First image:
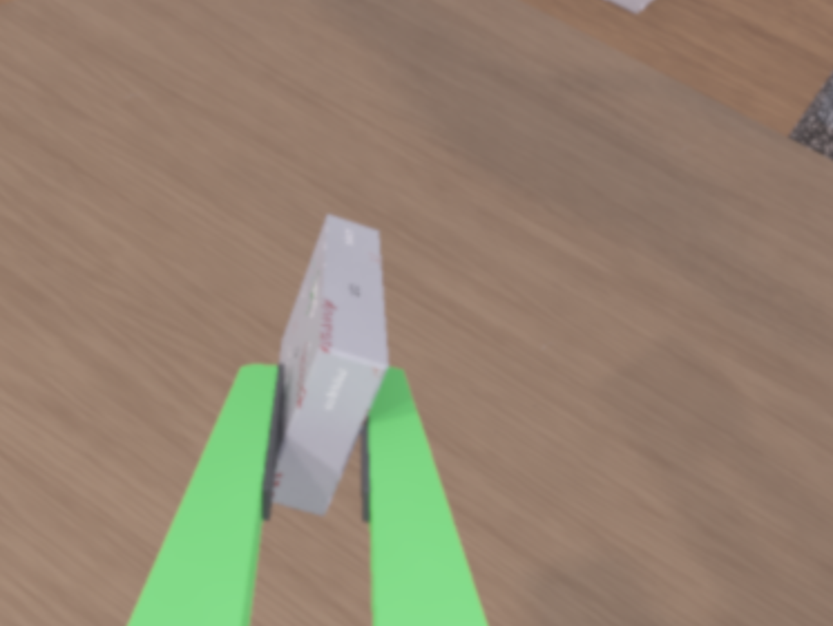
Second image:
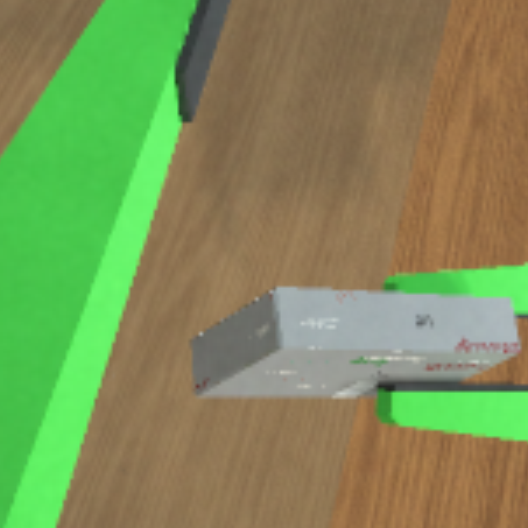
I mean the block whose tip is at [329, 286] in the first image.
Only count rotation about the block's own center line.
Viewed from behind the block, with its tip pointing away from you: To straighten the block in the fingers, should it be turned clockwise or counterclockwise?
Counterclockwise

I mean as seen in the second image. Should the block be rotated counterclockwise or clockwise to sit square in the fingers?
Clockwise

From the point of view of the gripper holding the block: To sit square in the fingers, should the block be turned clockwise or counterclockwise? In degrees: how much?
Counterclockwise, 18°
